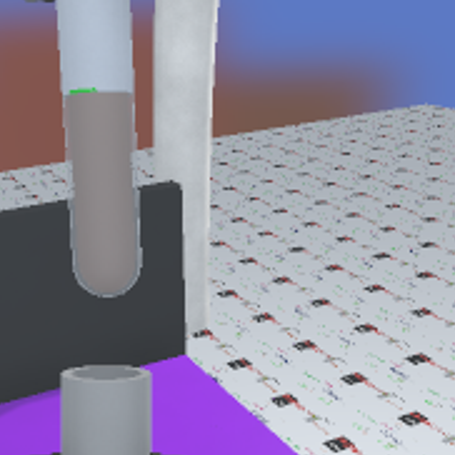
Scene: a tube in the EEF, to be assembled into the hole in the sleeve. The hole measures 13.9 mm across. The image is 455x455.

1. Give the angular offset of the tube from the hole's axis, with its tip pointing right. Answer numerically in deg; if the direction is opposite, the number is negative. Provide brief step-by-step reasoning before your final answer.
Tip at (108, 296)
50 mm back along its center line: (94, 27)
If it were straight, that would be at (107, 32)
The difference has a component of 13.1 px left
At about 5.37 px/mm, that's 13.1 / 5.37 = 2.4 mm
Its back end leans asin(2.4 / 50) = 3° that way, so its tip points right
Answer: +3
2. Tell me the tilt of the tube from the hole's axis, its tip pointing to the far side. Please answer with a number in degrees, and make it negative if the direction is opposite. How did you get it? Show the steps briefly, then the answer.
Tip at (108, 296)
50 mm back along its center line: (94, 27)
If it were straight, that would be at (107, 32)
The difference has a component of 6.3 px to the near side
At about 1.51 px/mm, that's 6.3 / 1.51 = 4.2 mm
Its back end leans asin(4.2 / 50) = 5° that way, so its tip points to the far side
Answer: +5
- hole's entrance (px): (106, 373)
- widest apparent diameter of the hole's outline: 70 px
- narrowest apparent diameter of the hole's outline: 13 px
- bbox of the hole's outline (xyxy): [70, 367, 141, 379]
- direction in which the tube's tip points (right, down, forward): [0.05, 0.98, 0.19]
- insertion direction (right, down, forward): [0.00, 0.99, 0.11]
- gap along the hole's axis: 15.1 mm
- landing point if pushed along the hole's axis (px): (109, 371)
